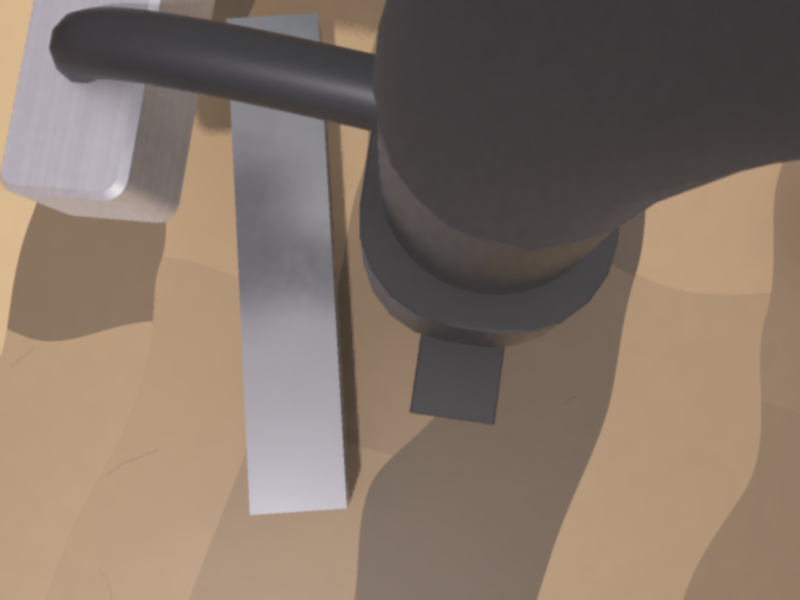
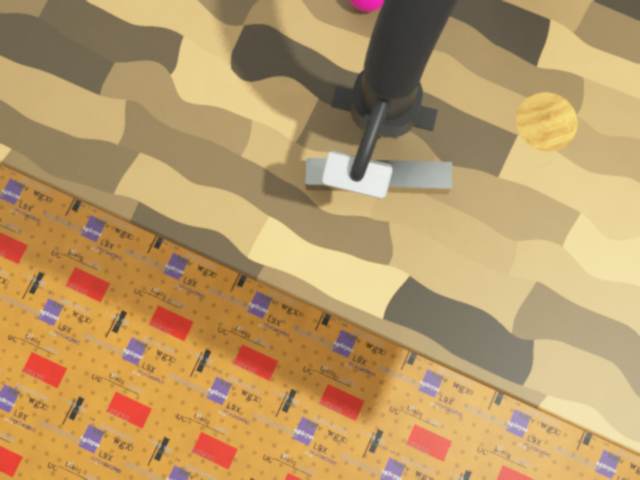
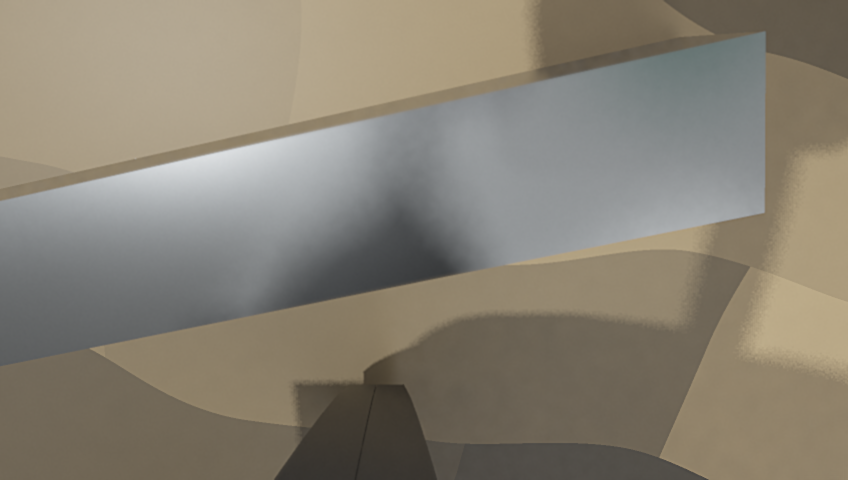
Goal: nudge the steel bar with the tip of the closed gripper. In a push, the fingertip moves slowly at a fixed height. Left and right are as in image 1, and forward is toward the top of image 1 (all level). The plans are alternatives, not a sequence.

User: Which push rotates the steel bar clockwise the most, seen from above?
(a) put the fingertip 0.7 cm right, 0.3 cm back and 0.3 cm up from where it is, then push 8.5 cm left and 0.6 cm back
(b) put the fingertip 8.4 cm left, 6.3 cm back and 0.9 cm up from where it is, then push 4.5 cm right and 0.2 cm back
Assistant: (a)
